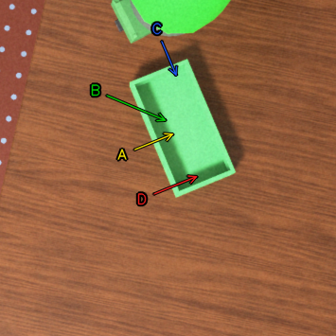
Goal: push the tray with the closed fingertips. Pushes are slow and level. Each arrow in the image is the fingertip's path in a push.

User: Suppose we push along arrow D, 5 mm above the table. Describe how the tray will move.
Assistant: It slides, and turns counterclockwise by about 20° (seen from above).
